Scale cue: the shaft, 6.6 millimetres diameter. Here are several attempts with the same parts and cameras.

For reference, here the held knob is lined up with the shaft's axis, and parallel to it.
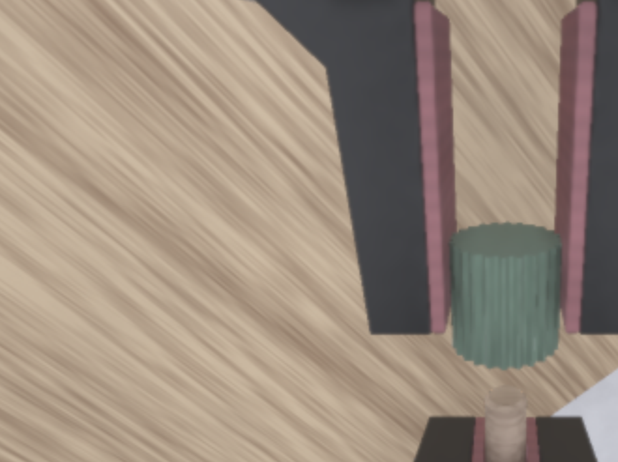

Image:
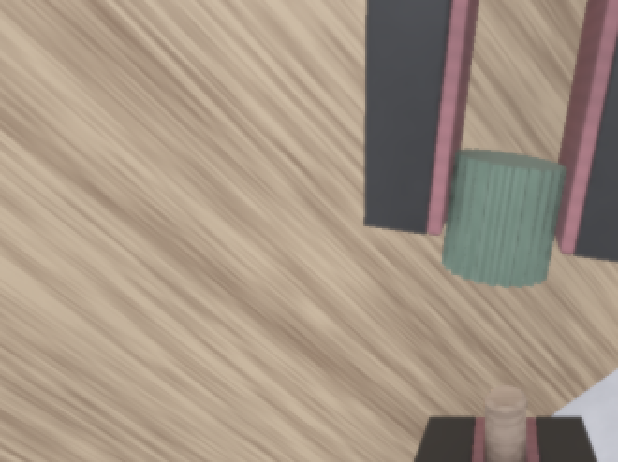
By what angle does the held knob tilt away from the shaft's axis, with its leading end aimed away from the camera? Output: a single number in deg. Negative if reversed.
-2
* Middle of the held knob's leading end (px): (494,267)

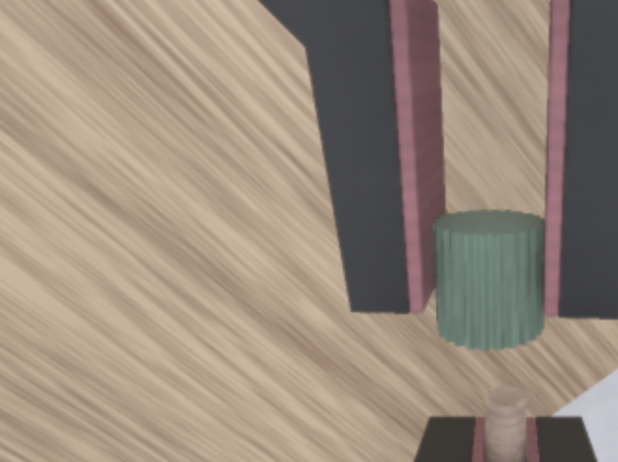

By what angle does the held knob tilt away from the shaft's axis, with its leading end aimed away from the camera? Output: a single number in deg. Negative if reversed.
-3
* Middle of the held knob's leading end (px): (490,326)

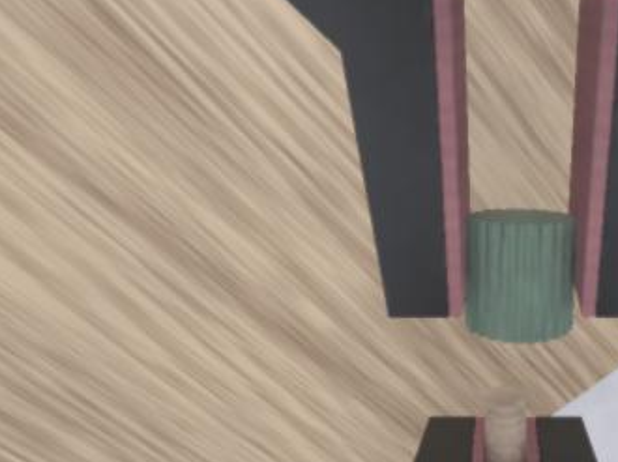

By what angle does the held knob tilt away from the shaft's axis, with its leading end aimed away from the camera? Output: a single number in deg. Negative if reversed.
-7
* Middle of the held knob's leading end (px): (519,323)

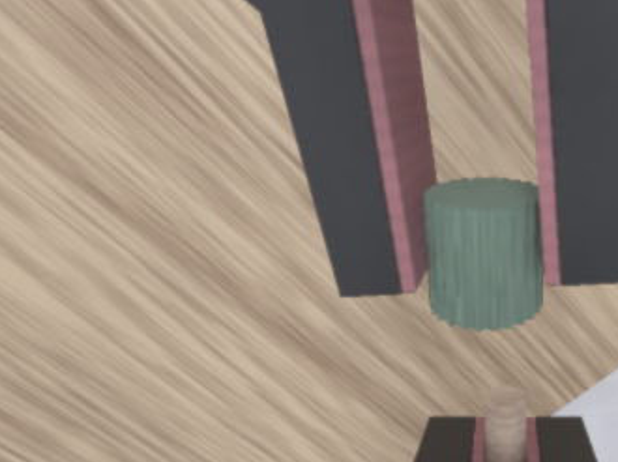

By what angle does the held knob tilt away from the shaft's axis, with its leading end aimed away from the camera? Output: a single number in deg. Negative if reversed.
+3
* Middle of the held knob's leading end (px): (486,302)

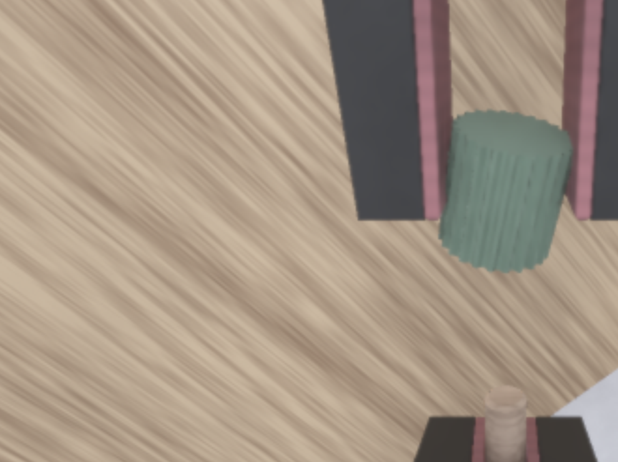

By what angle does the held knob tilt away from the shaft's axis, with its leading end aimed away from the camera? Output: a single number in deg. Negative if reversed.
+13
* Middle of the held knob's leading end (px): (494,240)

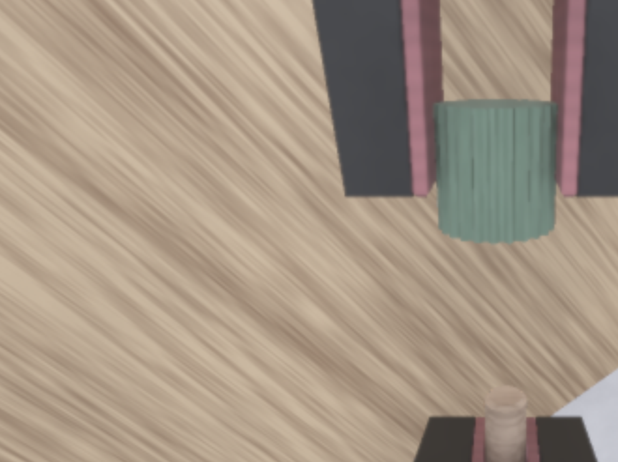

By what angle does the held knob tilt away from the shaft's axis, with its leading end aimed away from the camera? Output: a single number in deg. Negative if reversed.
0
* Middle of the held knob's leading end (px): (496,225)

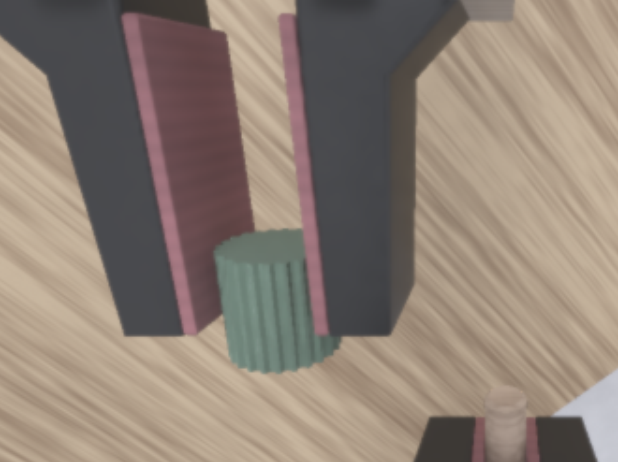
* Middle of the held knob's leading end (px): (287,345)
